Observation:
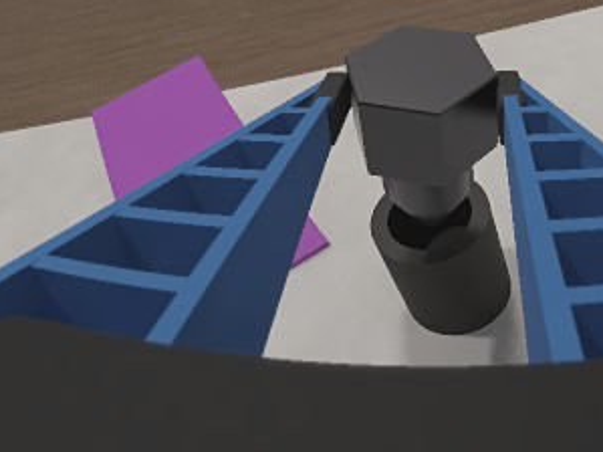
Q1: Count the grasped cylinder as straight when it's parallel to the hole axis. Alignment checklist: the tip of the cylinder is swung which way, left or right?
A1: left
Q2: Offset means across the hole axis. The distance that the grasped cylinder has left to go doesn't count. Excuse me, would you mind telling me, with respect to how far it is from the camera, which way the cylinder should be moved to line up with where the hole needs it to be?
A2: Farther from the camera
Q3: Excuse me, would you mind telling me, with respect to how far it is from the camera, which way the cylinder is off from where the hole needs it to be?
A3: Too near the camera
